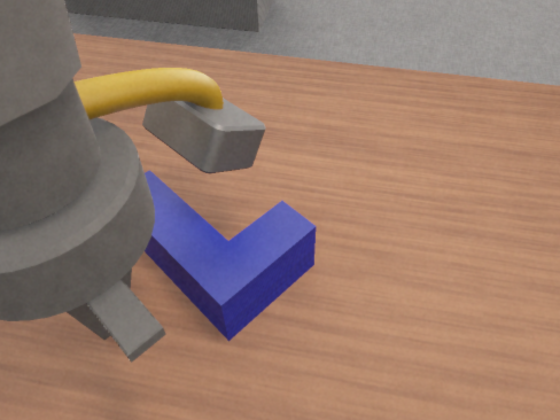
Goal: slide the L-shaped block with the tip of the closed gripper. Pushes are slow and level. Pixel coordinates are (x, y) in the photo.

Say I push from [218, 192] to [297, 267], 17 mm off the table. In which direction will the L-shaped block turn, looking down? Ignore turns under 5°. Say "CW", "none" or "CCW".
CW
